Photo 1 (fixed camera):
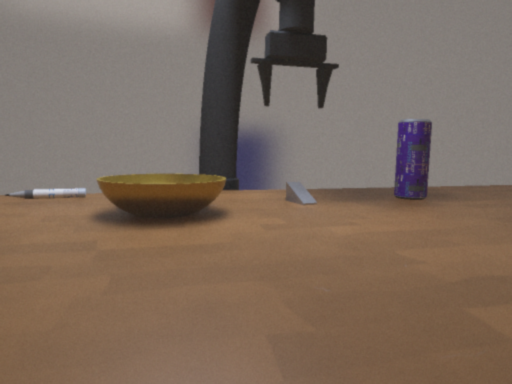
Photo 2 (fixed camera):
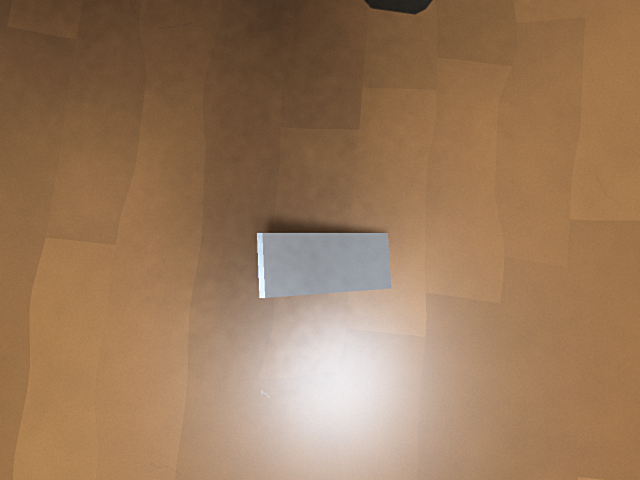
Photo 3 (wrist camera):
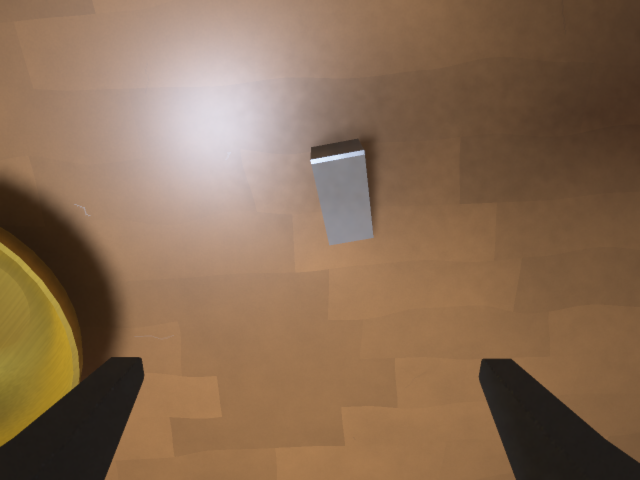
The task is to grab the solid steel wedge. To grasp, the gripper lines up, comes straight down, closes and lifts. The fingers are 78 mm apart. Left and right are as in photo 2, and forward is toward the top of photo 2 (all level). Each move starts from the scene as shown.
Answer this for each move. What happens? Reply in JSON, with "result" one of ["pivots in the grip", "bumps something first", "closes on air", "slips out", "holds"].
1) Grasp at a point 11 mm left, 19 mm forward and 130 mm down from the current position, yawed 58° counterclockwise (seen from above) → {"result": "slips out"}
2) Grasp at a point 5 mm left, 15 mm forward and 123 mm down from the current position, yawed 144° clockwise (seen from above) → {"result": "slips out"}
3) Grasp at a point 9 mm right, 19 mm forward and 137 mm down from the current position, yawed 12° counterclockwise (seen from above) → {"result": "holds"}
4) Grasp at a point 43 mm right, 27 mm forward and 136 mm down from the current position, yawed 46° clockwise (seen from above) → {"result": "bumps something first"}
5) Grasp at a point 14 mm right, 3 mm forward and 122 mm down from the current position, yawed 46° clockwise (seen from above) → {"result": "closes on air"}
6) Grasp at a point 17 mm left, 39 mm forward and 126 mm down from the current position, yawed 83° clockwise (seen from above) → {"result": "closes on air"}
